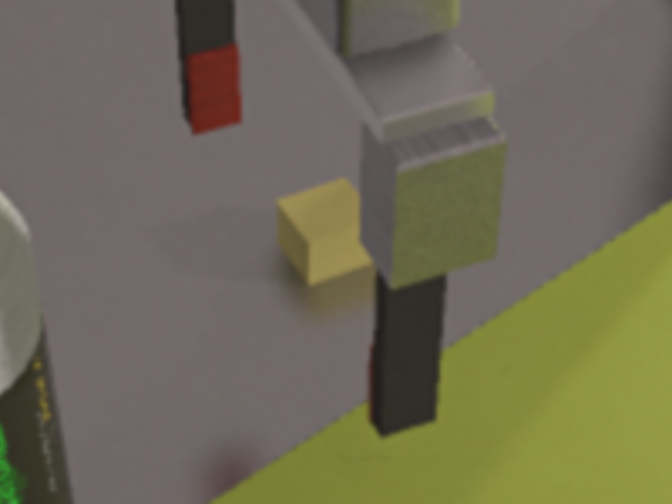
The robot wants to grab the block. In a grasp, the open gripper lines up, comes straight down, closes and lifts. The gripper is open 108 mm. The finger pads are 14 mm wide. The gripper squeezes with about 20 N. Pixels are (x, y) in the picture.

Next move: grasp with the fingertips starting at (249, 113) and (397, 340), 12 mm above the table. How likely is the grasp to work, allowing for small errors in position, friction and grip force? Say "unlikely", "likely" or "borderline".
likely
